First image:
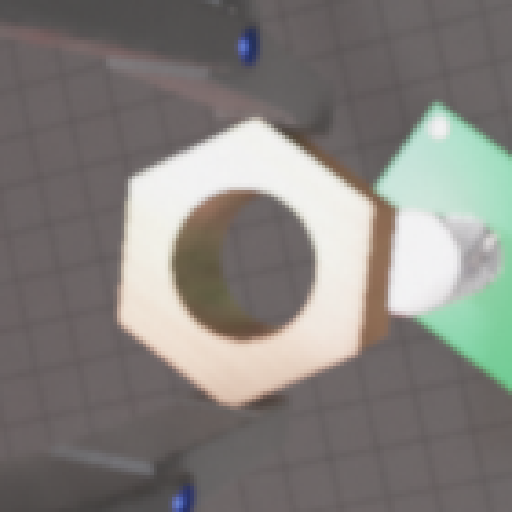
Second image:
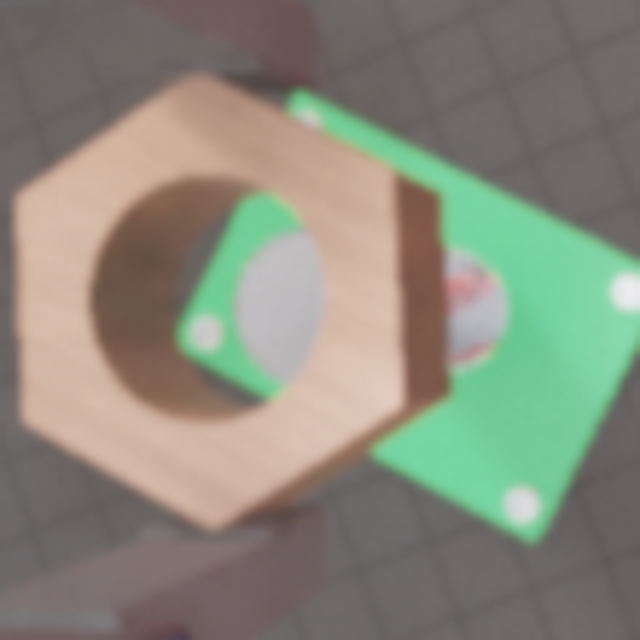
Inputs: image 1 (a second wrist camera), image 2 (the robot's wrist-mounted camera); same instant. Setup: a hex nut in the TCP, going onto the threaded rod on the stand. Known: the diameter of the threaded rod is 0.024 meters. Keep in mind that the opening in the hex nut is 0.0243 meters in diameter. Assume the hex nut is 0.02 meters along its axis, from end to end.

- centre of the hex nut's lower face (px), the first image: (287, 259)
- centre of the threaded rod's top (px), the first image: (409, 262)
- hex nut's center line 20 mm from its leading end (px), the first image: (243, 264)
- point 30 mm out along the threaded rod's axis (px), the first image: (375, 266)
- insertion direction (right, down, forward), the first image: [0.16, -0.01, 0.99]
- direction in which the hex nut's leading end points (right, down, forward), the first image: [0.15, -0.03, 0.99]
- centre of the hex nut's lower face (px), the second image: (279, 303)
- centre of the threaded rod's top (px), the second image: (308, 308)
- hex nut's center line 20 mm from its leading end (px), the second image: (206, 298)
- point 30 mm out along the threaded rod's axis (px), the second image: (227, 307)
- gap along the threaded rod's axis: 45.2 mm
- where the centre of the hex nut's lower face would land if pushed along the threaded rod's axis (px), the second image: (392, 306)
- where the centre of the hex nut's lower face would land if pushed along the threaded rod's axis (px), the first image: (355, 255)
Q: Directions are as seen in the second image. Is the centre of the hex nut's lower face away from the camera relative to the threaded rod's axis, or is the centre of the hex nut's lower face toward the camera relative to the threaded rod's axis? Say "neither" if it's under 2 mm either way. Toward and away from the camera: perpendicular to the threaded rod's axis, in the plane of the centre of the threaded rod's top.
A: toward
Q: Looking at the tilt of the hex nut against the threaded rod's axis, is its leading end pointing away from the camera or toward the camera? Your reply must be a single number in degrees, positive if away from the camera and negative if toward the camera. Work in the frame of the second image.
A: -0.4
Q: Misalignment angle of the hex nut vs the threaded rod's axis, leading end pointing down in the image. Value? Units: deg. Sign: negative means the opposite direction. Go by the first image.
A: -1.1
